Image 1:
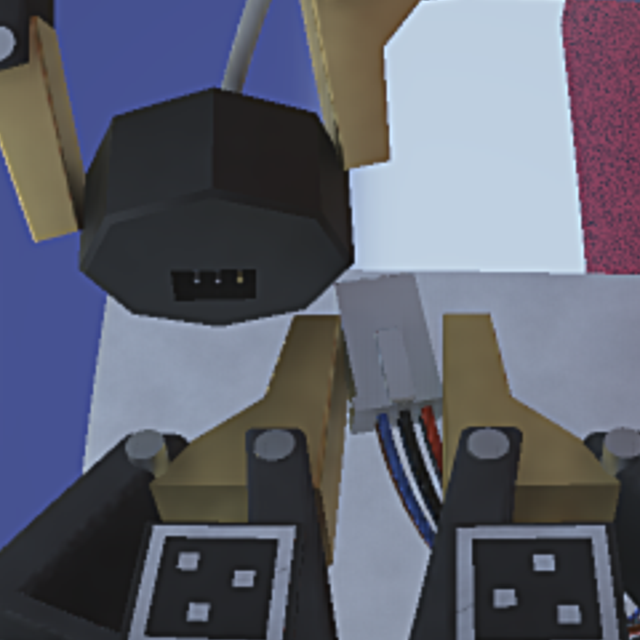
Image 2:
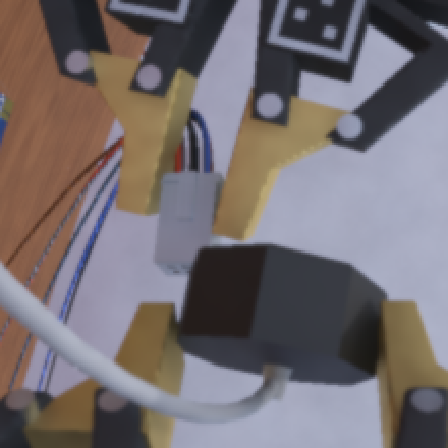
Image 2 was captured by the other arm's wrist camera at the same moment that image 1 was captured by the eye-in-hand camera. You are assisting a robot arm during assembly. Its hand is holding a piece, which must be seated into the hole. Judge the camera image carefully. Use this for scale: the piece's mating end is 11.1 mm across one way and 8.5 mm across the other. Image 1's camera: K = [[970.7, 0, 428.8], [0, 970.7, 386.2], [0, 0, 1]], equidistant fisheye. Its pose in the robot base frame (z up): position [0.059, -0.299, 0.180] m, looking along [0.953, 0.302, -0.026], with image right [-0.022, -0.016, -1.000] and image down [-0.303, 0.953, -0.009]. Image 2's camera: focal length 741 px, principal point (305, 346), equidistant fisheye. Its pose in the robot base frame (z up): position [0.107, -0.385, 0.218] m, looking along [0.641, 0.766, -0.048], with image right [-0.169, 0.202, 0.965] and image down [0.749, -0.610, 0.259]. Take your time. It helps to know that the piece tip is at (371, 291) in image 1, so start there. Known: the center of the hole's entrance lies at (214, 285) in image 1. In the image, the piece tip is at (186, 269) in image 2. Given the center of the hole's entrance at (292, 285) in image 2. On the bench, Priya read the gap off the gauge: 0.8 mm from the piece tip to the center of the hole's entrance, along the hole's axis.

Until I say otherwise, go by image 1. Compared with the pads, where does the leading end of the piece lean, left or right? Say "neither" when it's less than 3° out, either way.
Left
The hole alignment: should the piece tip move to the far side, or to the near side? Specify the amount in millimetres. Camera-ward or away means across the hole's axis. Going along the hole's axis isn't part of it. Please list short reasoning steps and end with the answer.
Image 1: leading end at (371, 291), hole at (214, 285)
Image 2: leading end at (186, 269), hole at (292, 285)
Let g be the gap along the axis, d the offset away from image 1's camera, and s the offset to the right in image 1
s ≈ 21.7 mm
In image 1 it looks 0.9 mm out along the axis: 0.89 g + 0.46 d - 0.04 s = 0.9
In image 2 it looks -0.7 mm out along the axis: 0.96 g - 0.27 d - 0.04 s = -0.7
Solving: g = 0.8 mm, d = 2.3 mm
=> Near side, 2.3 mm
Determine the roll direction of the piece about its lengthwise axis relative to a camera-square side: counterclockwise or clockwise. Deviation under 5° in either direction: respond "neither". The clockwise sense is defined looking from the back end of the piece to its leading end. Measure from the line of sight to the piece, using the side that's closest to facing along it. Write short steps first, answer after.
Across its leading end, its midline runs from (332, 296) to (410, 285)
Square to the camera, that would run from (332, 299) to (410, 282)
So it's rolled about 10° clockwise
=> Clockwise
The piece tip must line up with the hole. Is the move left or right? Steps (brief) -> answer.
Leading end at (371, 291), hole at (214, 285)
Gap along the axis ≈ 0.8 mm
Pushed straight in, it lands at (371, 285)
Its miss has a component of 157.0 px right
Scale that way ≈ 7.25 px/mm
Offset = 157.0 / 7.25 = 21.7 mm
=> Left
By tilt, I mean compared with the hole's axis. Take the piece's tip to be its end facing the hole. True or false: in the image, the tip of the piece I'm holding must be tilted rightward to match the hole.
True
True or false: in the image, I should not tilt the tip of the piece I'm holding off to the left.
True
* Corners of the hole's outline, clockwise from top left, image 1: (170, 271), (256, 269), (255, 299), (175, 301)
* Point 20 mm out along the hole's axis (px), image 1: (216, 424)
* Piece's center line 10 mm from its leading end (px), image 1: (385, 355)
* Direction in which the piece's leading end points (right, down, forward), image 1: [-0.22, -0.91, 0.34]
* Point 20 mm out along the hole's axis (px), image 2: (310, 188)
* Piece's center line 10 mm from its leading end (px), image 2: (190, 222)
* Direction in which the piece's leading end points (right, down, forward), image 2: [-0.05, 0.98, -0.20]
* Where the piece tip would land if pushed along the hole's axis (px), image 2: (185, 273)
